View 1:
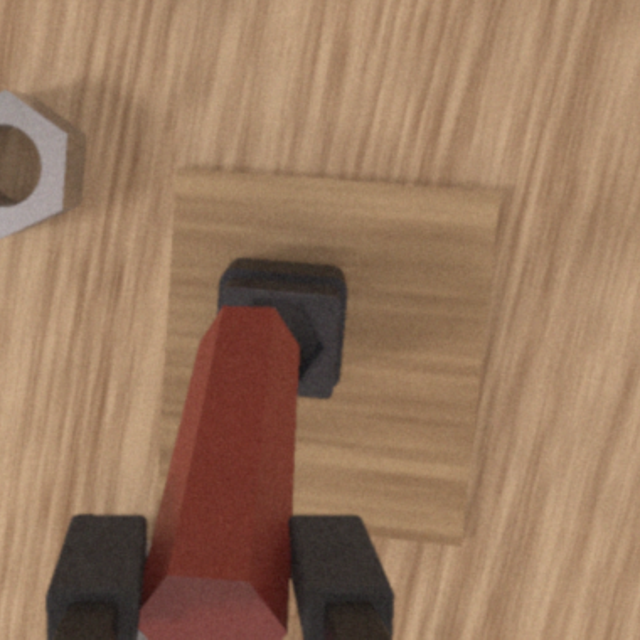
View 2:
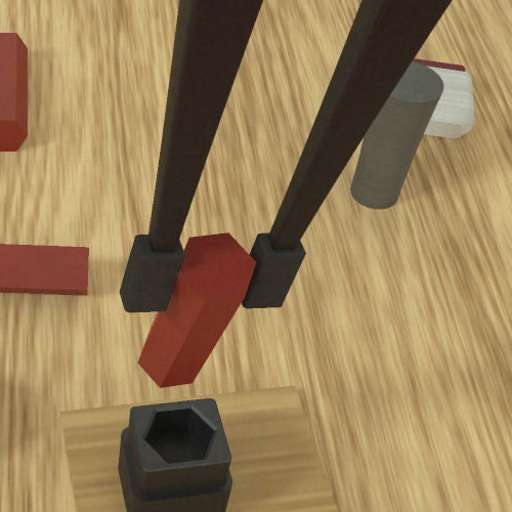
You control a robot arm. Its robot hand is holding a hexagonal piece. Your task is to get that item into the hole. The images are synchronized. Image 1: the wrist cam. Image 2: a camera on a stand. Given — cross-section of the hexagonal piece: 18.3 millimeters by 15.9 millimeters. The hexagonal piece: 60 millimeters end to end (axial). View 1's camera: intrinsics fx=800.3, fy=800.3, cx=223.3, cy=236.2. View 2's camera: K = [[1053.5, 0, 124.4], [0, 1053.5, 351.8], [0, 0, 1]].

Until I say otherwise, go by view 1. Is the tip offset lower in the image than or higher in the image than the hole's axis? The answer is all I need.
higher
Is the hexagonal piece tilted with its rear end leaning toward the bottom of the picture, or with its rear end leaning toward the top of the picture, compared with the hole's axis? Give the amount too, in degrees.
19.1° down
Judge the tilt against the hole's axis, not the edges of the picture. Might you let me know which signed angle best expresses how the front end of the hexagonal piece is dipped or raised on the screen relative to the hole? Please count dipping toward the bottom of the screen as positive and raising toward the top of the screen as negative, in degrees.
-19.1°
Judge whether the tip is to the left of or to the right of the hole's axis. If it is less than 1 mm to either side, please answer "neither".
left
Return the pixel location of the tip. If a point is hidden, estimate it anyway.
(249, 344)
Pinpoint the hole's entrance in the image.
(276, 343)
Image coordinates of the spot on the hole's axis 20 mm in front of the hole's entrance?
(271, 369)
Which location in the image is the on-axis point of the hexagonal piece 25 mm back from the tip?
(236, 433)
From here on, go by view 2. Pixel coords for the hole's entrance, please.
(180, 433)
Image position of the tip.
(170, 358)
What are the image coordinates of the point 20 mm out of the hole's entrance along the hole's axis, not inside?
(187, 391)
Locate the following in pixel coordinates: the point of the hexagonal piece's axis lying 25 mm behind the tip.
(187, 324)
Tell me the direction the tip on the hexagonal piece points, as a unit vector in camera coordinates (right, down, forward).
[-0.13, 0.34, 0.93]
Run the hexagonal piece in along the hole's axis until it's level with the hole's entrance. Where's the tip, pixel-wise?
(161, 416)
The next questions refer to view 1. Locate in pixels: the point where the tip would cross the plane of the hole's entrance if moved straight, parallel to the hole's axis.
(259, 312)
